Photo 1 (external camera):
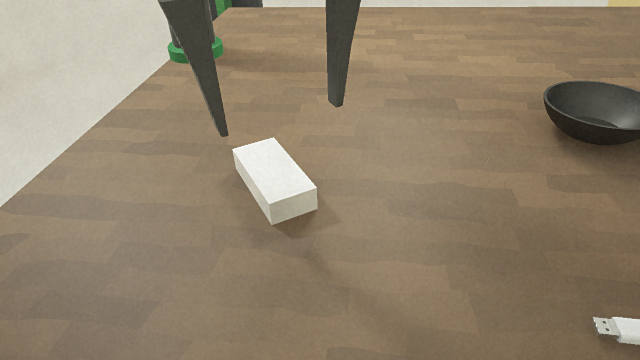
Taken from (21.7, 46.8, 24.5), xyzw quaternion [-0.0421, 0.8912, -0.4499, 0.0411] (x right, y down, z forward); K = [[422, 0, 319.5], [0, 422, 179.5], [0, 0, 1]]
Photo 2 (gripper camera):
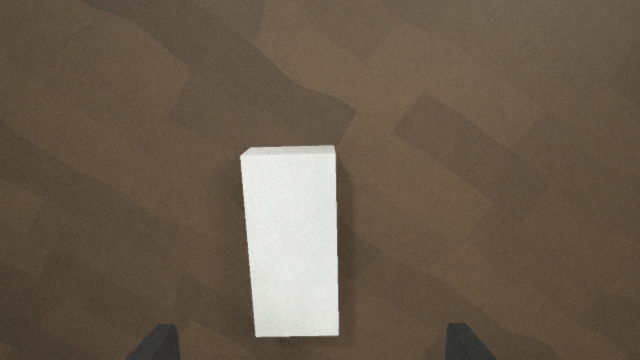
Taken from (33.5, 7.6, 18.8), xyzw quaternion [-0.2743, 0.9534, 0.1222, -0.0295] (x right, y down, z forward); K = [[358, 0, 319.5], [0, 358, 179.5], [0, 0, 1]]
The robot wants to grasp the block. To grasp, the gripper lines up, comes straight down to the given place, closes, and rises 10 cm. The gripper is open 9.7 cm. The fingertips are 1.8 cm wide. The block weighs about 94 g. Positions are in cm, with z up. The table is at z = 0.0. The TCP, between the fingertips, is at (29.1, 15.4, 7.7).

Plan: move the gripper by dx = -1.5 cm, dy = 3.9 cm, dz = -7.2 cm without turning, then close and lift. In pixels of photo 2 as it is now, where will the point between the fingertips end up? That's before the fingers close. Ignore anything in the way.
(302, 317)

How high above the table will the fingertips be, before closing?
0.5 cm

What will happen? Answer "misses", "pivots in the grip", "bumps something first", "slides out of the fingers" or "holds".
holds

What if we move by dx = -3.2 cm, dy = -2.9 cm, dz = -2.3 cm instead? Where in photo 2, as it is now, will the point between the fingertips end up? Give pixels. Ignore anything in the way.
(415, 288)

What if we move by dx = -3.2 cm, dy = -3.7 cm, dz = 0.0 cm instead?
(443, 308)

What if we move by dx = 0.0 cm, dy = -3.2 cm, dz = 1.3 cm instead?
(365, 295)
